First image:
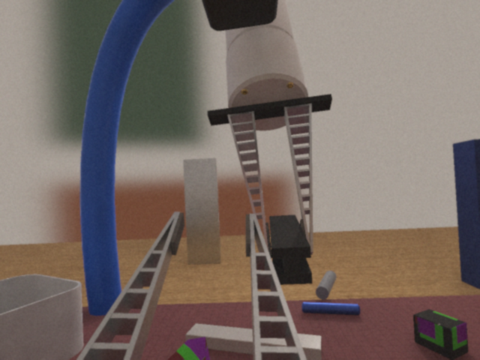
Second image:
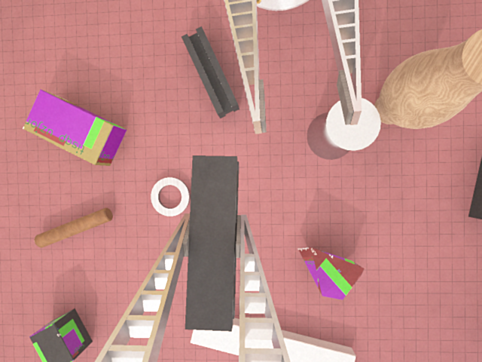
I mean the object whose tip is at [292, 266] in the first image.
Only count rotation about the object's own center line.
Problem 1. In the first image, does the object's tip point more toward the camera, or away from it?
toward
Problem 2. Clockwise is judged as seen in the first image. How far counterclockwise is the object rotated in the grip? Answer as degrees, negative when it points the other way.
-2.7
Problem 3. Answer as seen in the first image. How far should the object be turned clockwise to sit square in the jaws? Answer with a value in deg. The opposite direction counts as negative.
-2.7
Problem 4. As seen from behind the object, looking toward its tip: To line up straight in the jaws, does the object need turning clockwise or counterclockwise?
clockwise
